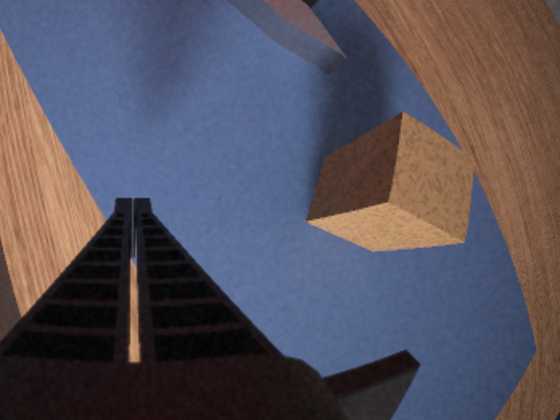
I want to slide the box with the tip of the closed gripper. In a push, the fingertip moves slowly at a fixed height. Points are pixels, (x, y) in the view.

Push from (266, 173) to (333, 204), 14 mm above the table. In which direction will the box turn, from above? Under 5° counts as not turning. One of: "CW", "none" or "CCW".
CCW

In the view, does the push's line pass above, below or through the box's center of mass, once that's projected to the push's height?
Below it

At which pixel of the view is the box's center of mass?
(388, 194)

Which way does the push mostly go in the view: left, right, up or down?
right
